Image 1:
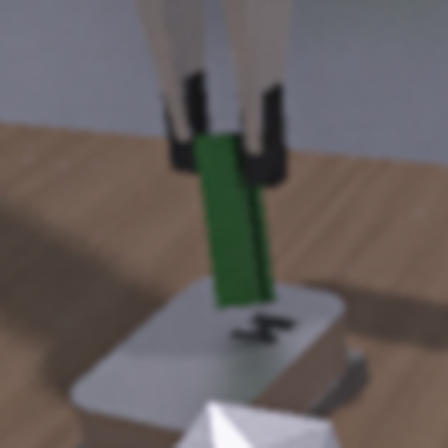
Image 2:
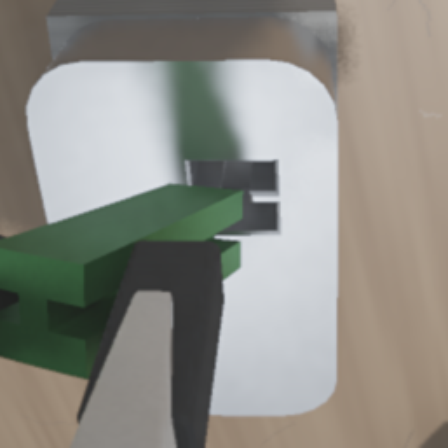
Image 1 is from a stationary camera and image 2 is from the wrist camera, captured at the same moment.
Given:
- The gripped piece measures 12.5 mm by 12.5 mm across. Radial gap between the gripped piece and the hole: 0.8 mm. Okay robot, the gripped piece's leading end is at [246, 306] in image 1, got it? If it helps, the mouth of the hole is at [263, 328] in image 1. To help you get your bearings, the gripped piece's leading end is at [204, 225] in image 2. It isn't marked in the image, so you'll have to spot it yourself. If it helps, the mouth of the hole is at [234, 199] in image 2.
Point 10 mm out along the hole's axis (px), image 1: [259, 297]
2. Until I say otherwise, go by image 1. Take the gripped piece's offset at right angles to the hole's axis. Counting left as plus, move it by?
-3.9 mm
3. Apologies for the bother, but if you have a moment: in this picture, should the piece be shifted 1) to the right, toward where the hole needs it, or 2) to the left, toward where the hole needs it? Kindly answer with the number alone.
1
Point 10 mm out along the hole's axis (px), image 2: [229, 235]
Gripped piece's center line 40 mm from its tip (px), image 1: [228, 163]
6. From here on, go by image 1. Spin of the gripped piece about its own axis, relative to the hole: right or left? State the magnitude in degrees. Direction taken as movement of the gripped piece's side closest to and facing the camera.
0.0°
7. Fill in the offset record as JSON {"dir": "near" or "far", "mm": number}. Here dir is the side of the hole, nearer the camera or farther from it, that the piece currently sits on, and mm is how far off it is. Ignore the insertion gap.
{"dir": "far", "mm": 1.9}
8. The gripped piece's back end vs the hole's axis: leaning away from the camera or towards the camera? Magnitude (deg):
Away, 28.0°
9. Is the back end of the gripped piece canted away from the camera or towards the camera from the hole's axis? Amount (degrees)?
Away, 28.0°
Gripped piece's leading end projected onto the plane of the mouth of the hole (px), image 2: [208, 202]
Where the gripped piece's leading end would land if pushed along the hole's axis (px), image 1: [249, 326]
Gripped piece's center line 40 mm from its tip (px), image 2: [72, 292]
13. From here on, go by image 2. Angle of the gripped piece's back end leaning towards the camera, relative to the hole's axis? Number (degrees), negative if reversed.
21.1
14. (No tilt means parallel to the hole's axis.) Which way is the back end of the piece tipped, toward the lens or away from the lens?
Toward the lens
